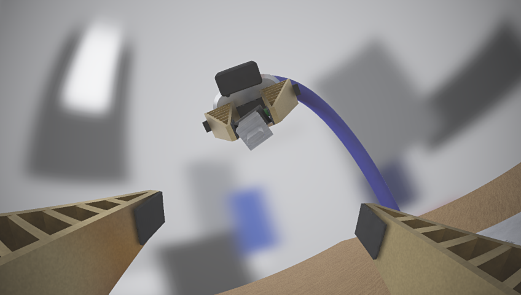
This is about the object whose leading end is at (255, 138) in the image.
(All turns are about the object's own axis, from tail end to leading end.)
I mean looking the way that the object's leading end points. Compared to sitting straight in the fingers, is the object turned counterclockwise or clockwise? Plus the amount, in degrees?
clockwise, 13.9°
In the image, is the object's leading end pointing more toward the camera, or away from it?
toward
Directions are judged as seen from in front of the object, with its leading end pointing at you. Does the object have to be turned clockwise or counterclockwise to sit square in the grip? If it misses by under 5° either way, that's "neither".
clockwise
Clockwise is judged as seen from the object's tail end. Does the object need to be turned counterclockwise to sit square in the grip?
yes
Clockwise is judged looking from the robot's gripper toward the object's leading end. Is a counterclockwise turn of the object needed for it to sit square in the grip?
yes
